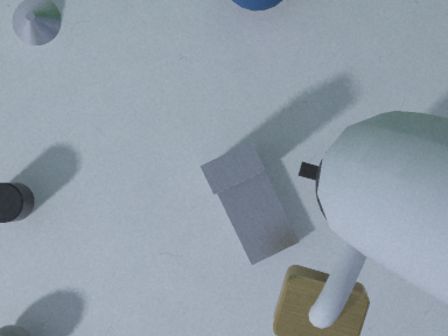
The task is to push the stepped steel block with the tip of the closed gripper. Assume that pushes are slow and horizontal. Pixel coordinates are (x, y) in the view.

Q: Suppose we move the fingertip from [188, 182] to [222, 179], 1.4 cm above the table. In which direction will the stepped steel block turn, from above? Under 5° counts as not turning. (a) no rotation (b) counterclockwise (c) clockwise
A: c
